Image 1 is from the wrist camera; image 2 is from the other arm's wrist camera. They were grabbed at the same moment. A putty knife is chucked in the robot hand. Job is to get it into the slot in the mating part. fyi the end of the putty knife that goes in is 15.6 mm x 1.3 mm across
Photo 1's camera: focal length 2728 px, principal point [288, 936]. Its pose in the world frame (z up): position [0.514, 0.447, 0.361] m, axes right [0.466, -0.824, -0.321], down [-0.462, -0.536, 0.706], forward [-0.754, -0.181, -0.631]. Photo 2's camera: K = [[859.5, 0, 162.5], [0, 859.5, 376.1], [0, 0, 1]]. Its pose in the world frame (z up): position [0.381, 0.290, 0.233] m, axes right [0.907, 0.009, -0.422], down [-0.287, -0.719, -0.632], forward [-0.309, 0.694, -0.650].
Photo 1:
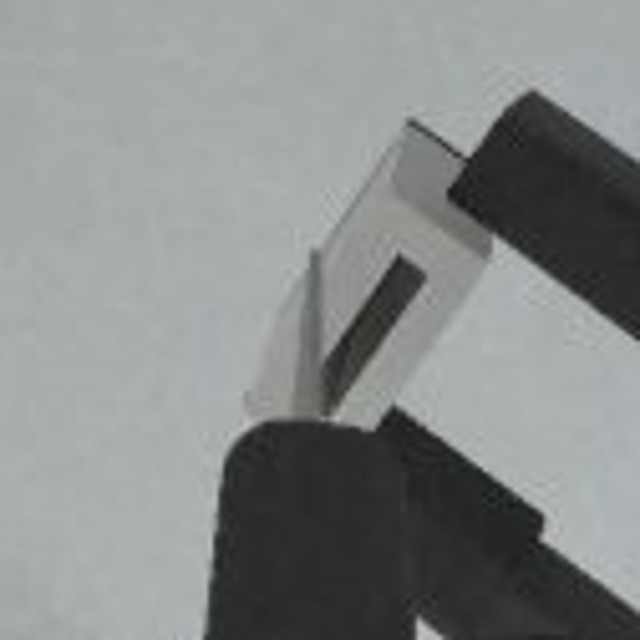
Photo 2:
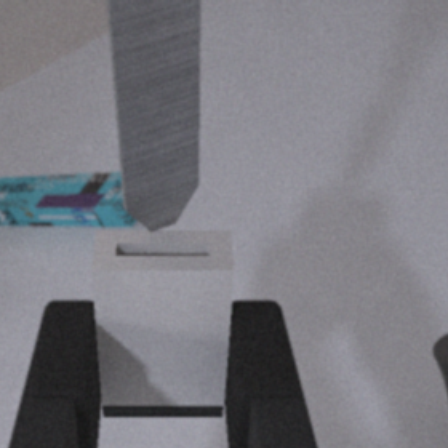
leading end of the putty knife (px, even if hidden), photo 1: [307, 300]
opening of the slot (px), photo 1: [363, 337]
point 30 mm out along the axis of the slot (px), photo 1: [340, 419]
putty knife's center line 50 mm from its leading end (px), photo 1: [305, 490]
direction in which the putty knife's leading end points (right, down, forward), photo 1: [0.01, -0.52, 0.85]
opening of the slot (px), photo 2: [163, 249]
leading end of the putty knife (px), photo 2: [162, 227]
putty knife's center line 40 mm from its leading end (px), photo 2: [156, 43]
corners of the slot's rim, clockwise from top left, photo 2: [116, 243], [209, 243], [210, 255], [115, 255]
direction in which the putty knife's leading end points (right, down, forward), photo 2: [0.03, 0.60, 0.80]
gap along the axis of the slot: 0.3 mm
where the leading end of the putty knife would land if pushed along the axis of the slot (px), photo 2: [162, 228]
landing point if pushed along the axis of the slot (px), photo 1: [307, 299]

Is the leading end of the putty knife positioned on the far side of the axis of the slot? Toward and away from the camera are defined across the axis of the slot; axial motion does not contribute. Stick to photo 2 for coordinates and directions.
yes

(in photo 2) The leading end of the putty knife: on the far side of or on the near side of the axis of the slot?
far side

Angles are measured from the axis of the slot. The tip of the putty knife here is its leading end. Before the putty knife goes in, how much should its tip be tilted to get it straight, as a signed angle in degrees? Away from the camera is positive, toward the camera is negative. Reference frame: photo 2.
-7°

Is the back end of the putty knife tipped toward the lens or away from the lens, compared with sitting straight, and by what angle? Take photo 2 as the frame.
Toward the lens, 7°

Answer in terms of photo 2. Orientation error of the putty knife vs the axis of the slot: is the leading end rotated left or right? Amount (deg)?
right, 2°

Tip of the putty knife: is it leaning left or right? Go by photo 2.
Right.

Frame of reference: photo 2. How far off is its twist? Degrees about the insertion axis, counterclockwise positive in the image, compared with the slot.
+27

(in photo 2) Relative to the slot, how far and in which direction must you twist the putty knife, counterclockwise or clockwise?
Twist it 27° clockwise.

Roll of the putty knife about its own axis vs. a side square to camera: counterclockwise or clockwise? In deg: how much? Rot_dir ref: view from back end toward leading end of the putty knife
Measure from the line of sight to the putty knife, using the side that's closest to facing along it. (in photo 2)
counterclockwise, 26°

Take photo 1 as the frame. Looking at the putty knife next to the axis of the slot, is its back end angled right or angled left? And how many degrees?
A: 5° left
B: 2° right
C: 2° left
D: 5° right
D

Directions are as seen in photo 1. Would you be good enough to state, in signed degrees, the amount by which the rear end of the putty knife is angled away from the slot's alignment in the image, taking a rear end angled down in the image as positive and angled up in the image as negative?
+5°
